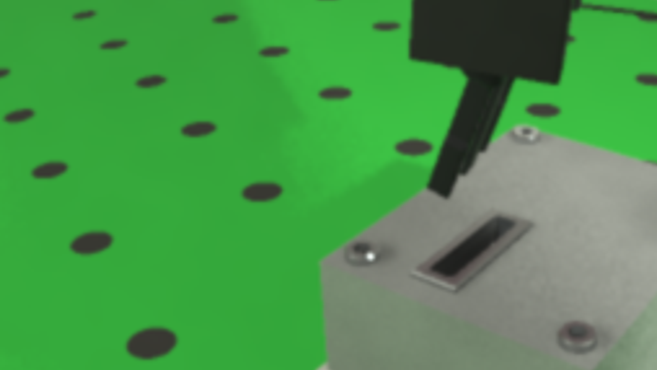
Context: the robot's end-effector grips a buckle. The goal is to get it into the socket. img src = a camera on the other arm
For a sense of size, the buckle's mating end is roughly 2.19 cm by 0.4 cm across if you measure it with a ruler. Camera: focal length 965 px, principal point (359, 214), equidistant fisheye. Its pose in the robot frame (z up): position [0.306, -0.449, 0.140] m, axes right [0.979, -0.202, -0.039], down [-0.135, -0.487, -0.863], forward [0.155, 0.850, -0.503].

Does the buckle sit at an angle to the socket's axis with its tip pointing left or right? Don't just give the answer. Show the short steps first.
Tip at (458, 167)
10 mm back along its center line: (476, 119)
If it were straight, that would be at (458, 113)
The difference has a component of 18.5 px right
At about 6.08 px/mm, that's 18.5 / 6.08 = 3.0 mm
Its back end leans asin(3.0 / 10) = 17° that way, so its tip points left
Answer: left
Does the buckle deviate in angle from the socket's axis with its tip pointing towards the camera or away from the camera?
away
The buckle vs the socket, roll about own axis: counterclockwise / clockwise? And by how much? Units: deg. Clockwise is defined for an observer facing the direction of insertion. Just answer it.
counterclockwise, 13 deg
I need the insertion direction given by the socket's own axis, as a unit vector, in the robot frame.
[0.00, 0.00, -1.00]
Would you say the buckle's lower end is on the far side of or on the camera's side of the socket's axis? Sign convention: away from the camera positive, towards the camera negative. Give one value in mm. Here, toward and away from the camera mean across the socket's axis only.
-4.9
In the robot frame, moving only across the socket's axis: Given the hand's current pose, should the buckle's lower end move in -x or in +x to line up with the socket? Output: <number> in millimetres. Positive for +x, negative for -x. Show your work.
Move right ≈ 3.2 mm, along [0.95, -0.30, 0.00]
Move away from the camera ≈ 4.9 mm, along [0.30, 0.95, 0.00]
x: 3.2 × 0.95 + 4.9 × 0.3 = 4.5 mm
Answer: 4.5
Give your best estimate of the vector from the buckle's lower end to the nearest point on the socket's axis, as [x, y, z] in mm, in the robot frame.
[4.6, 3.7, 0.0]
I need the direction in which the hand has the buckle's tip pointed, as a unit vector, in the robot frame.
[-0.25, 0.20, -0.95]
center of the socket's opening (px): (474, 245)
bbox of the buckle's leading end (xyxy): [425, 138, 487, 199]
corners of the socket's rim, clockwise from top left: (427, 269), (495, 214), (518, 222), (451, 278)
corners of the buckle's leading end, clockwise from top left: (467, 138), (487, 148), (447, 199), (425, 188)
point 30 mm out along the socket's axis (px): (478, 93)
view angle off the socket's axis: 58 deg
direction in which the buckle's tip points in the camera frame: [-0.25, 0.75, 0.61]
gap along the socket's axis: 18.5 mm
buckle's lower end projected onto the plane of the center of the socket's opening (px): (456, 259)
